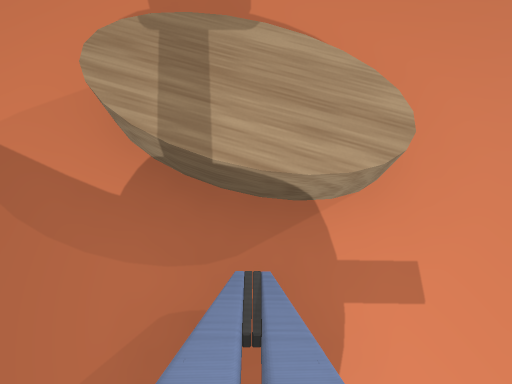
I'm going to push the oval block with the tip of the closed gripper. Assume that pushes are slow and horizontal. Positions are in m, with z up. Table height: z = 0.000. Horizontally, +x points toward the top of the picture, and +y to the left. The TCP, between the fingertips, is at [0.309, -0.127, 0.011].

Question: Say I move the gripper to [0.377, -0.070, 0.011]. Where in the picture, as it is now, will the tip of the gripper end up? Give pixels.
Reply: [103, 93]

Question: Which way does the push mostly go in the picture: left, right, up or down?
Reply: up

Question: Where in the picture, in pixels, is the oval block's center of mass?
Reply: [243, 107]

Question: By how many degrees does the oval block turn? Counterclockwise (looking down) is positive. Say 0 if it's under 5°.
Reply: -9

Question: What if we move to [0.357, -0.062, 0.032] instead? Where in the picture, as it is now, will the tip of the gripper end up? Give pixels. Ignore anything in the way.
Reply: [37, 104]
